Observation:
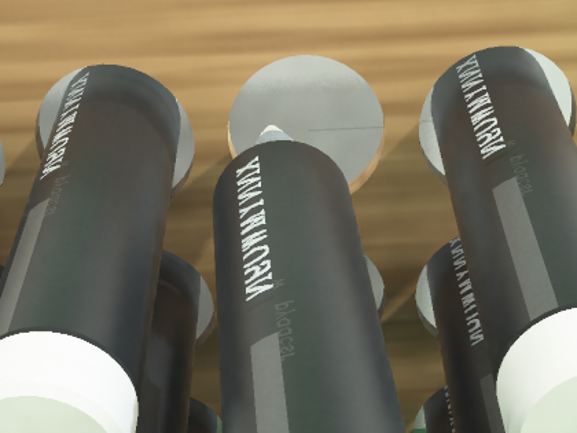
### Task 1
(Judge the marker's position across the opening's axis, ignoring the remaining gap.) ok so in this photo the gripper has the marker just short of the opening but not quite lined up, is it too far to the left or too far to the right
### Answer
too far to the left

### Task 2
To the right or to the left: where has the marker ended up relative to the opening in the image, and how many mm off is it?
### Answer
To the left, 5 mm

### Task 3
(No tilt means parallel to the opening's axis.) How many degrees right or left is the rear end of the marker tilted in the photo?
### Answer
4° right.

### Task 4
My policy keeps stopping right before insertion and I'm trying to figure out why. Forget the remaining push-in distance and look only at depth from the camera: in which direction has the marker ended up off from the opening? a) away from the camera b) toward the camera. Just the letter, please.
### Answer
b

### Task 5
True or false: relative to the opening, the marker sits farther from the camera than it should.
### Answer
False
